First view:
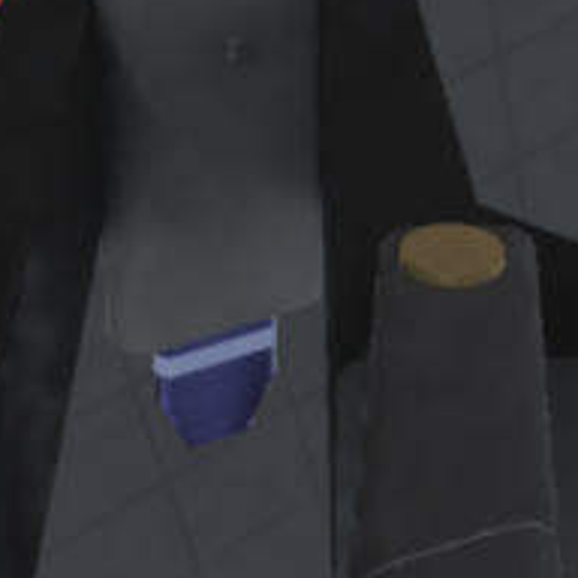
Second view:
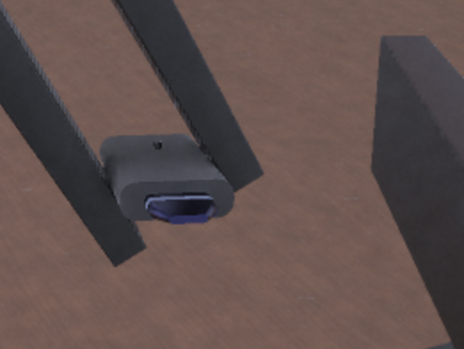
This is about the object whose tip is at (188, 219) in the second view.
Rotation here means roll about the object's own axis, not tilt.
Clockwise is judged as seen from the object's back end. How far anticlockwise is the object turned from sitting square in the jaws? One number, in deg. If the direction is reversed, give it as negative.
30
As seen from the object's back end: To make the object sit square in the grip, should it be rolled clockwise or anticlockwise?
clockwise
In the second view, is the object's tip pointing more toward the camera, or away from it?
toward
